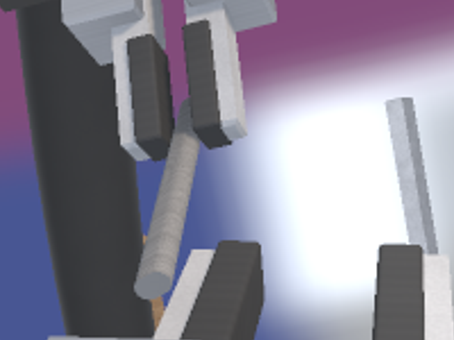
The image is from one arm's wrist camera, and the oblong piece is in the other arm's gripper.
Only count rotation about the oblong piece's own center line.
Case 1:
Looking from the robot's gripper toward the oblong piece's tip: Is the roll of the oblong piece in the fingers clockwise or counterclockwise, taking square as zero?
Clockwise

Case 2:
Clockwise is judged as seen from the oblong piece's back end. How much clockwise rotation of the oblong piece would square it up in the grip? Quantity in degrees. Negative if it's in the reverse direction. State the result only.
-19

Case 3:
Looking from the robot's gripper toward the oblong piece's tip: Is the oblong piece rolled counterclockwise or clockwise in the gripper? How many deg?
19° clockwise
